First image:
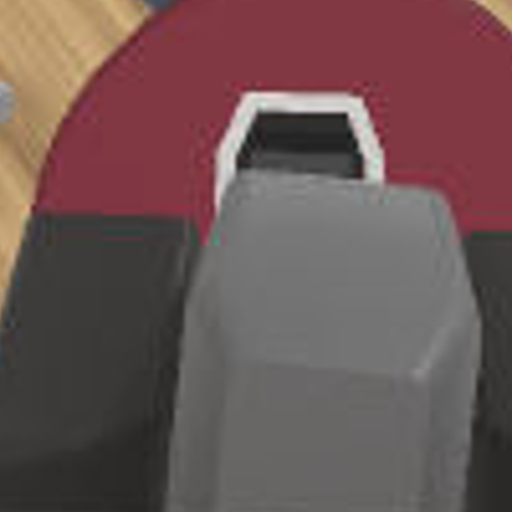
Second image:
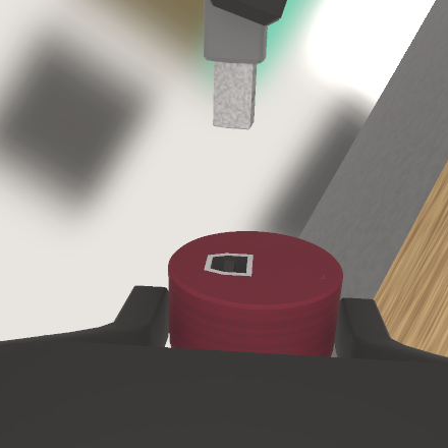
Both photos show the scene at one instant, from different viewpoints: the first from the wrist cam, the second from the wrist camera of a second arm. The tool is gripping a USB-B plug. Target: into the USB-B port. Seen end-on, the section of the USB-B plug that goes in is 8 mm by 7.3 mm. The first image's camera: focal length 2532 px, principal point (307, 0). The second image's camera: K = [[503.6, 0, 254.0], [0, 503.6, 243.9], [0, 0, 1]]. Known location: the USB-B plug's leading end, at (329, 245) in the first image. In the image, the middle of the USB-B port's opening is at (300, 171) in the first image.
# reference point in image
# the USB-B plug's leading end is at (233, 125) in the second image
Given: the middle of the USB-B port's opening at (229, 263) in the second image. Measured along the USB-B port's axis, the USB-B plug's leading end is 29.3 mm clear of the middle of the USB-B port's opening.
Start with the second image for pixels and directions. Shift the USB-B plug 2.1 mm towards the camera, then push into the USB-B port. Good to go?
Not yet. Turn the USB-B plug 4° counterclockwise, as seen from its tail end. Then make that move, and push it straight in.
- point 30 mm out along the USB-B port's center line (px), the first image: (289, 249)
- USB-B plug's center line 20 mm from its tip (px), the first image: (326, 319)
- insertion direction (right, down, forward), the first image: [0.02, -0.07, 1.00]
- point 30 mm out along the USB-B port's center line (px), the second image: (234, 123)
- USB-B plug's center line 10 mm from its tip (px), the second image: (235, 71)
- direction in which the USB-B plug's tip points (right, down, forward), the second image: [-0.05, 0.92, 0.39]
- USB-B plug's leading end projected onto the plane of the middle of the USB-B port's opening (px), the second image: (228, 259)
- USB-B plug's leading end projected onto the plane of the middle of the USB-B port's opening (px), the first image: (332, 169)
